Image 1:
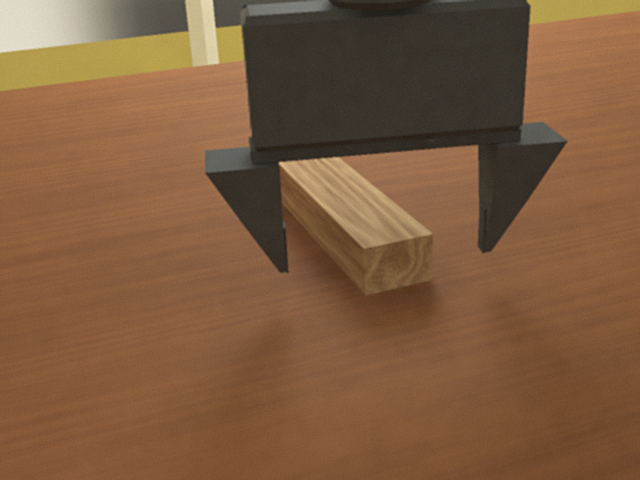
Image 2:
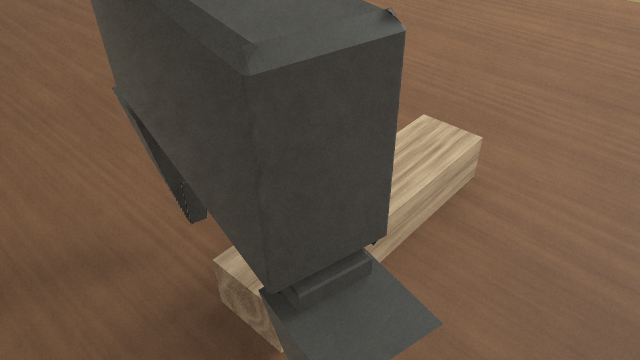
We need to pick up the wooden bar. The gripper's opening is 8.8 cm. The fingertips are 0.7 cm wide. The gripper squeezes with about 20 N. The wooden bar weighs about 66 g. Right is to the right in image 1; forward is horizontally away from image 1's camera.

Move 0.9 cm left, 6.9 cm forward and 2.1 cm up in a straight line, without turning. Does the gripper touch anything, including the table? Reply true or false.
false
